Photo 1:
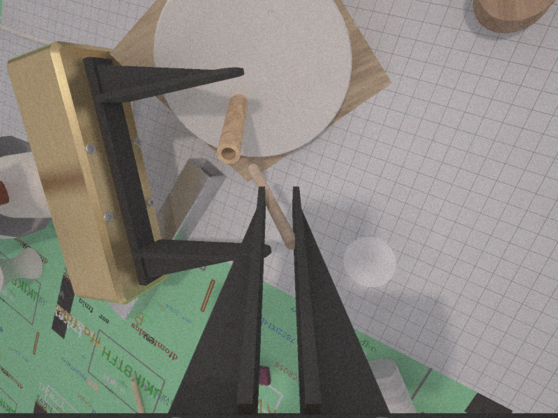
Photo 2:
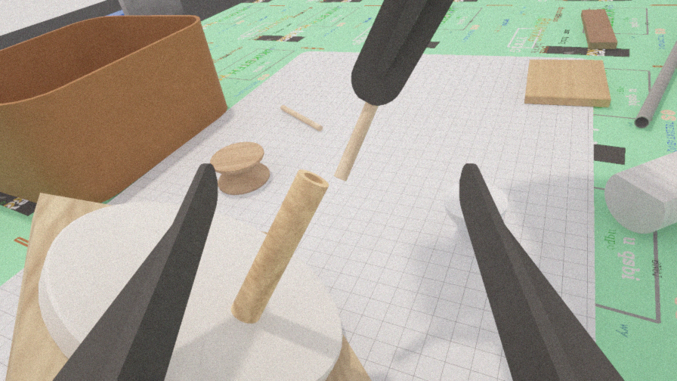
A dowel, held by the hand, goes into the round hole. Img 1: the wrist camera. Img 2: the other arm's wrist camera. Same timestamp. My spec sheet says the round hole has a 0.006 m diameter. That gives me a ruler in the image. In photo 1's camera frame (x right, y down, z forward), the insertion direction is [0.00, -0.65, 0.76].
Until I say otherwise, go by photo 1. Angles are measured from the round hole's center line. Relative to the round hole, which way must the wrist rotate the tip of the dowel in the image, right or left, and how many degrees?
Right, 16 degrees

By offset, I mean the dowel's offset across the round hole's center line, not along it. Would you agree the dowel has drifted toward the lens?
No

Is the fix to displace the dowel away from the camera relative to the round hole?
No

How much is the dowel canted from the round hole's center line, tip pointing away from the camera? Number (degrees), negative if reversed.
8

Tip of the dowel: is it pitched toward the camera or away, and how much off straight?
Away, 8°
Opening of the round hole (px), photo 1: (228, 154)
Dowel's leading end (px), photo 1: (253, 168)
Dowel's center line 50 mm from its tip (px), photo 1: (291, 242)
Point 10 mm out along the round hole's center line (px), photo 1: (225, 167)
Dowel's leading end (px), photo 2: (339, 178)
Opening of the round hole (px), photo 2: (313, 178)
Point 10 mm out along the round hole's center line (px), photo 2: (329, 147)
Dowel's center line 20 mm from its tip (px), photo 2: (365, 118)
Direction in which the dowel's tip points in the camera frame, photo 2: [-0.39, 0.92, -0.02]
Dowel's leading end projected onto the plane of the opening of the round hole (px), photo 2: (338, 181)
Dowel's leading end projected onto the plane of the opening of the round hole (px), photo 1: (253, 167)

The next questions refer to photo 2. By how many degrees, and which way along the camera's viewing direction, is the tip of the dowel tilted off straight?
18° toward the camera
